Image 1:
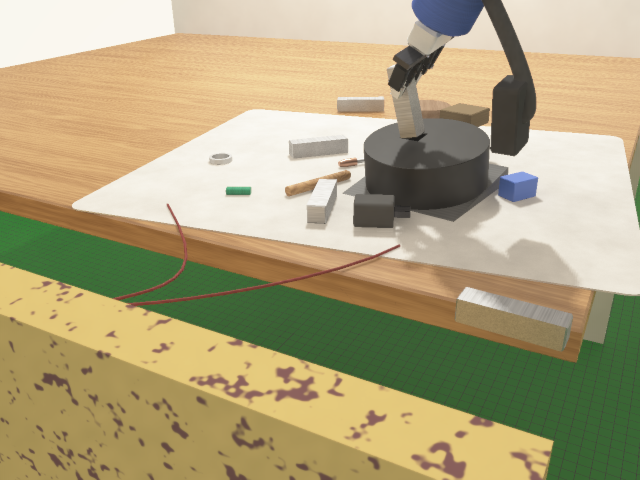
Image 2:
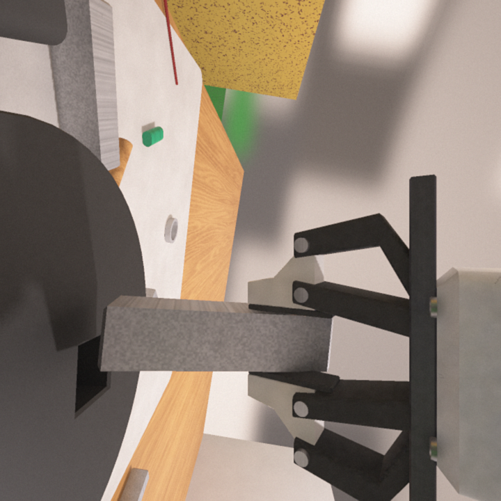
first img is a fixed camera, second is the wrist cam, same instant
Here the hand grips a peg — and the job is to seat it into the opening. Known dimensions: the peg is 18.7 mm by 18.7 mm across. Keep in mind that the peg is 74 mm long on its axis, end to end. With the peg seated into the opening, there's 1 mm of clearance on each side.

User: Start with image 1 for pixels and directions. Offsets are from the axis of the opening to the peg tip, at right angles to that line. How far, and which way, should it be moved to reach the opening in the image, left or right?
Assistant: 0.7 mm right

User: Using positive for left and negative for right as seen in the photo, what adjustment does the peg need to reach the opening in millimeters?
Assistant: -0.7 mm

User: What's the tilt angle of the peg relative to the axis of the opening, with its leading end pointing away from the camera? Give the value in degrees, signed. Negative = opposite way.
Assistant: -10

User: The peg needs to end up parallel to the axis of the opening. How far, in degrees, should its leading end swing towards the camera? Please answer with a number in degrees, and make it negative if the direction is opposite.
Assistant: -10

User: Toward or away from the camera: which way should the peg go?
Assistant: Away from the camera

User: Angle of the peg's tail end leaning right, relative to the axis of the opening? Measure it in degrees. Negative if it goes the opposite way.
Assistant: -10

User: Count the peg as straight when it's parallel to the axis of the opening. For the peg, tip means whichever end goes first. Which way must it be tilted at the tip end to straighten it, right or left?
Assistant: left
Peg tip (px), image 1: (413, 135)
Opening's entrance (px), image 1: (413, 135)
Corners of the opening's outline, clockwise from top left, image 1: (400, 137), (410, 130), (427, 133), (417, 140)
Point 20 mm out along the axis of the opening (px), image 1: (413, 117)
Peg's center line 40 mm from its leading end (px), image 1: (405, 97)
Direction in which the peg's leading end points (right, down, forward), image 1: [0.25, 0.91, 0.34]
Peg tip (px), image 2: (107, 329)
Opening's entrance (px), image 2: (96, 368)
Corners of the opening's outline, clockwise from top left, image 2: (79, 346), (111, 330), (109, 386), (76, 414)
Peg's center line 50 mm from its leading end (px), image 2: (259, 334)
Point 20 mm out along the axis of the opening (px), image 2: (154, 369)
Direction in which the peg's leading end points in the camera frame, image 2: [-0.97, -0.10, -0.23]
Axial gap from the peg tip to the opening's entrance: 7.1 mm
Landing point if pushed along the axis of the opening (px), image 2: (85, 328)
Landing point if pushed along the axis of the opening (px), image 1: (413, 142)

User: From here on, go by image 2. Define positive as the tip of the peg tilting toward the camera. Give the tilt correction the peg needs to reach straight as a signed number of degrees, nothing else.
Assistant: -14

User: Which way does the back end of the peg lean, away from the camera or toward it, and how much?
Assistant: Away from the camera, 14 degrees.
